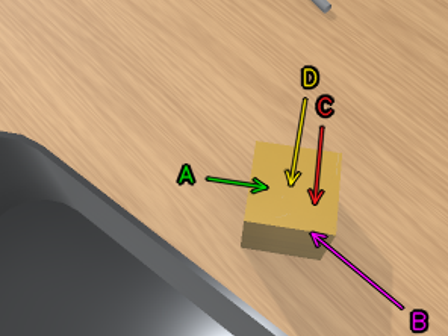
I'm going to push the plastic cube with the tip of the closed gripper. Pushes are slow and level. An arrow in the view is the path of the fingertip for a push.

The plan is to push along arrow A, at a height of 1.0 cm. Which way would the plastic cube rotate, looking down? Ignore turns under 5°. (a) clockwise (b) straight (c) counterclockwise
a
